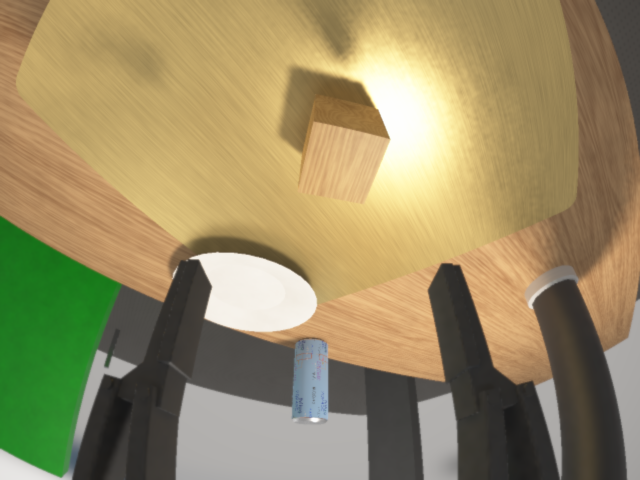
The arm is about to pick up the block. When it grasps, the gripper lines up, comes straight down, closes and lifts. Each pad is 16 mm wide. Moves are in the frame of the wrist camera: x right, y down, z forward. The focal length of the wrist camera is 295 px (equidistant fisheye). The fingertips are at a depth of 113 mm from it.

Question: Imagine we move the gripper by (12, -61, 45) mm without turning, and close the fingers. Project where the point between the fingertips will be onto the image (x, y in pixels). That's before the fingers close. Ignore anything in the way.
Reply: (341, 155)

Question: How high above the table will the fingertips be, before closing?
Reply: 49 mm

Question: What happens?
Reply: The fingers miss it, and close on air.

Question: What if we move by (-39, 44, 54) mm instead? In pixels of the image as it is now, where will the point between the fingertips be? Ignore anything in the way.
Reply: (254, 337)

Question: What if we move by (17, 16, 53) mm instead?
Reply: (348, 293)

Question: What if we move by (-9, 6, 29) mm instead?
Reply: (302, 282)

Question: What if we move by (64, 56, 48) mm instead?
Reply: (425, 355)

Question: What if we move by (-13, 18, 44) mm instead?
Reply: (295, 299)

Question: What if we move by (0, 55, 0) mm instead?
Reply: (320, 402)

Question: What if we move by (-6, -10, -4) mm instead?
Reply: (303, 252)

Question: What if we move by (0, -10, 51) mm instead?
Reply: (320, 248)
